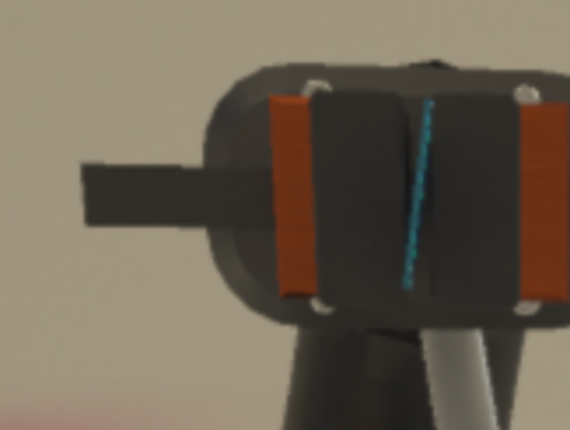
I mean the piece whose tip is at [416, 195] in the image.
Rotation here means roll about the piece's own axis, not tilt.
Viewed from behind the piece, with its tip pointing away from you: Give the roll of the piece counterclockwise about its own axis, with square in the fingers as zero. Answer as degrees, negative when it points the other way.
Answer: 8

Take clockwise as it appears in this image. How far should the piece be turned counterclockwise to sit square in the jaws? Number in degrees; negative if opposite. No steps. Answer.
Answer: 8

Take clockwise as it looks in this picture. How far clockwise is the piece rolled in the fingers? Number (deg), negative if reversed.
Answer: 8

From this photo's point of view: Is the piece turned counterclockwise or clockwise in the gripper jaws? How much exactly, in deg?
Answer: Clockwise, 8 degrees
